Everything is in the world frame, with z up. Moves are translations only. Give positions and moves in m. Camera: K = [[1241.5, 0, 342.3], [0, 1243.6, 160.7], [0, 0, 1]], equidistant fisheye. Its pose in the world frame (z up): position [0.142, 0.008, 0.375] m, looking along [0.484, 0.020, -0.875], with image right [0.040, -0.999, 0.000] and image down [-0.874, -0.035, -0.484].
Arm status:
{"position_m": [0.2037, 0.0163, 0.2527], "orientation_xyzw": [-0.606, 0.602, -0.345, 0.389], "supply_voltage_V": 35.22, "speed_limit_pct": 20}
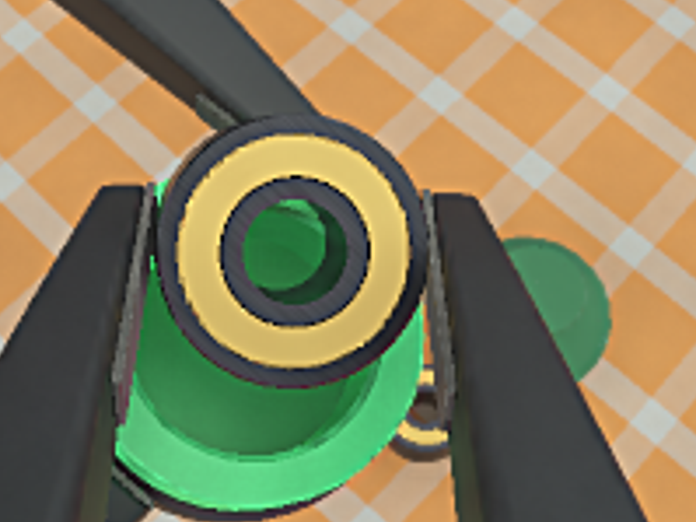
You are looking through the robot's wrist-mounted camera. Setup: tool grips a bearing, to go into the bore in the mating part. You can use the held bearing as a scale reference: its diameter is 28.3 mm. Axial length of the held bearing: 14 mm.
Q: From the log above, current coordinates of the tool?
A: [0.2037, 0.0163, 0.2527]
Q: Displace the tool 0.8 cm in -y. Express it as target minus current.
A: [0.0000, -0.0080, 0.0000]
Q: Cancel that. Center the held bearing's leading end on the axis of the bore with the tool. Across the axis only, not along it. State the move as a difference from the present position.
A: [-0.0091, 0.0015, -0.0014]
